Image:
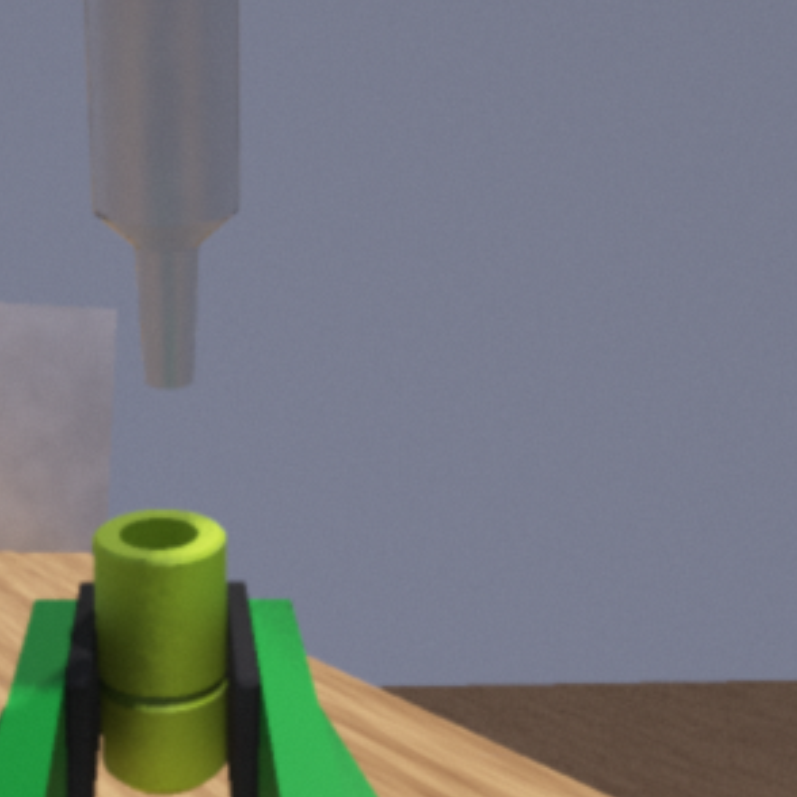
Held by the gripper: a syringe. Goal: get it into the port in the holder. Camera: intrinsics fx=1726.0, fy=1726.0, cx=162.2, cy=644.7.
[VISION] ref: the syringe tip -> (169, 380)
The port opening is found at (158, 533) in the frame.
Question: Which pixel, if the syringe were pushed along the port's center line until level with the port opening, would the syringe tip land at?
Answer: (172, 501)
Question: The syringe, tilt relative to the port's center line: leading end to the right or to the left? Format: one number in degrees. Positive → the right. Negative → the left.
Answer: 0.0
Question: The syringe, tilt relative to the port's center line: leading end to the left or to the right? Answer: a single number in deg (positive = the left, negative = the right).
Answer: 0.0
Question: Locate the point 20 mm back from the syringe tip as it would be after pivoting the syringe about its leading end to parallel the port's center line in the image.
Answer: (164, 146)
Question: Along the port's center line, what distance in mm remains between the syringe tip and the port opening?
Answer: 11.4 mm
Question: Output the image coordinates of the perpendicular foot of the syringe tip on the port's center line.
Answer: (155, 408)
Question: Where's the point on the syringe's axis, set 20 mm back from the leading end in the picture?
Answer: (164, 146)
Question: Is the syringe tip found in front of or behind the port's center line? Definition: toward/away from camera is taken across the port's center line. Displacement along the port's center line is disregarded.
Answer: Behind
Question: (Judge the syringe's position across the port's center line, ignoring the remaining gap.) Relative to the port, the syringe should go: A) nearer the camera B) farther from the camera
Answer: A
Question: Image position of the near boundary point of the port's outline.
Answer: (159, 550)
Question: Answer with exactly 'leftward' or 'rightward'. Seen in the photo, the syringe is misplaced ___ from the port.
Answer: rightward
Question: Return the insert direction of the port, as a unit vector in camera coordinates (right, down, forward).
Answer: [0.02, 0.89, 0.46]
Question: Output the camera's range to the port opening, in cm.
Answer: 15.0 cm
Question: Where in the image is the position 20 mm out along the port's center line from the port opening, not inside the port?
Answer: (153, 307)
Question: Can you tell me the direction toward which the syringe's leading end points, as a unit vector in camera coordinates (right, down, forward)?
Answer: [0.02, 0.89, 0.46]
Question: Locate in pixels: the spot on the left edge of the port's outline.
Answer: (118, 534)
